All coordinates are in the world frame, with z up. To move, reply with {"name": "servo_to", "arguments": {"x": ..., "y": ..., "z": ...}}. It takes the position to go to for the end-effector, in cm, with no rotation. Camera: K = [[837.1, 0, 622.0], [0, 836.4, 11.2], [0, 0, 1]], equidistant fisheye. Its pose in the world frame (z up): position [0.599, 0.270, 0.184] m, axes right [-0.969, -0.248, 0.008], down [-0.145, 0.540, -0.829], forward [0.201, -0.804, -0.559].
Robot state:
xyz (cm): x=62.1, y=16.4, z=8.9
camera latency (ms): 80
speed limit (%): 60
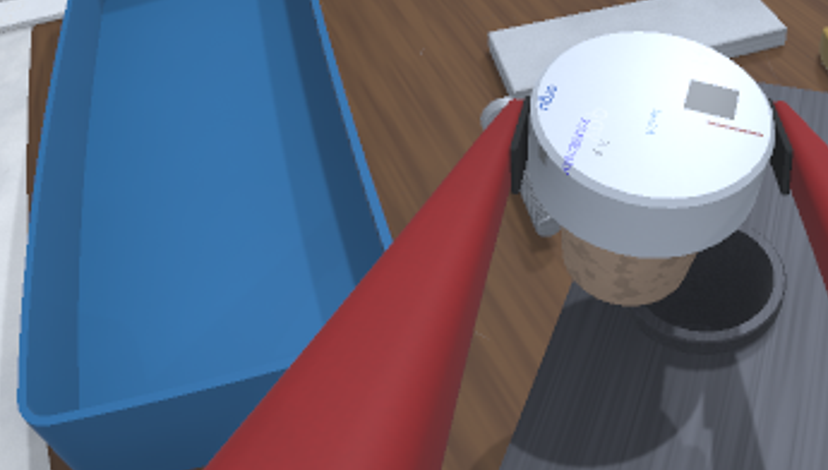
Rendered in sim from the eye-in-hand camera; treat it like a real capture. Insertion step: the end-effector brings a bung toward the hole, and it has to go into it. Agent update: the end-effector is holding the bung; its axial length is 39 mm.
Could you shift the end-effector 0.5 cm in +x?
{"name": "servo_to", "arguments": {"x": 62.6, "y": 16.4, "z": 8.9}}
